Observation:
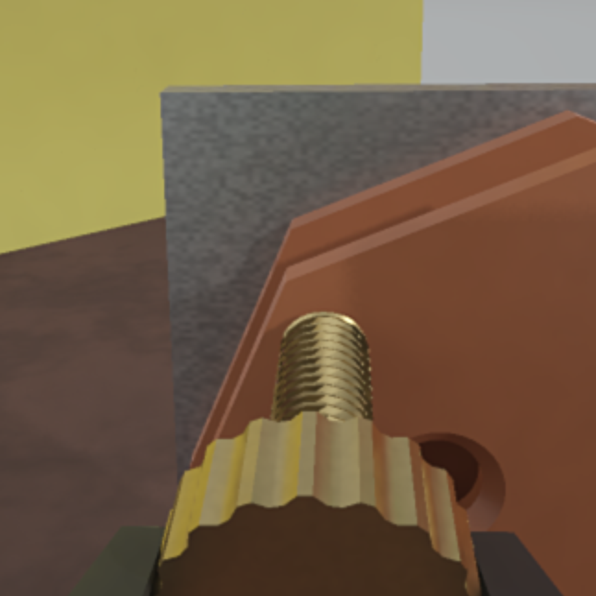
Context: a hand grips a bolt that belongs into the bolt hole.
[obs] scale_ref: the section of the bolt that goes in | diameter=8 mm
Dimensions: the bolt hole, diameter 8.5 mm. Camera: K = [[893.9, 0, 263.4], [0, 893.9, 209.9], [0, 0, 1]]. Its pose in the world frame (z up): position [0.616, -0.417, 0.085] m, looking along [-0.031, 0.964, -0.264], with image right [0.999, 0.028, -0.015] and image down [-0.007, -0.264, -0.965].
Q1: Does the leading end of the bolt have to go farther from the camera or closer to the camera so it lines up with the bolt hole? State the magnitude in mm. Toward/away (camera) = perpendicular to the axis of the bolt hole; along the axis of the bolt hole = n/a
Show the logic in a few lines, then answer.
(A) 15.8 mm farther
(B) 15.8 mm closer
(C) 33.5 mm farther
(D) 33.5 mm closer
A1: Leading end at (324, 348), bolt hole at (438, 491)
Gap along the axis ≈ 0.6 mm
Pushed straight in, it lands at (324, 345)
Its miss has a component of 158.4 px closer to the camera
Scale that way ≈ 10.02 px/mm
Offset = 158.4 / 10.02 = 15.8 mm
Answer: A

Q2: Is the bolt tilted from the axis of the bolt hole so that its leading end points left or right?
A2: right

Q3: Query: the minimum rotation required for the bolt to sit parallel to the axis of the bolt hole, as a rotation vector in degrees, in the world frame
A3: [-8, 0, 1]

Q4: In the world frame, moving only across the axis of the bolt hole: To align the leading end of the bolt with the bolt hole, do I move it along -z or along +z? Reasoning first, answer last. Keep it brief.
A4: Move right ≈ 8.4 mm, along [0.99, -0.03, 0.14]
Move farther from the camera ≈ 15.8 mm, along [0.14, 0.00, -0.99]
z: 8.4 × 0.14 + 15.8 × -0.99 = -14.5 mm
Answer: -z

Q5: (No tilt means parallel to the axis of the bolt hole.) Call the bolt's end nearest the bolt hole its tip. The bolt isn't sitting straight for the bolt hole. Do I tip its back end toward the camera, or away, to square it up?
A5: Toward

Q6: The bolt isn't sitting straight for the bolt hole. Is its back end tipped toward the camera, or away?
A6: Away

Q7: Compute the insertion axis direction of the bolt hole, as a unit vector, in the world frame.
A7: [0.03, 1.00, 0.00]
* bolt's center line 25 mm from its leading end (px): (316, 561)
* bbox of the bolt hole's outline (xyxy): [392, 450, 485, 531]
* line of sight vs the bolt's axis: 32 degrees
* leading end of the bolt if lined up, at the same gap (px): (439, 495)
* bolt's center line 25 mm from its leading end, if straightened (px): (326, 517)
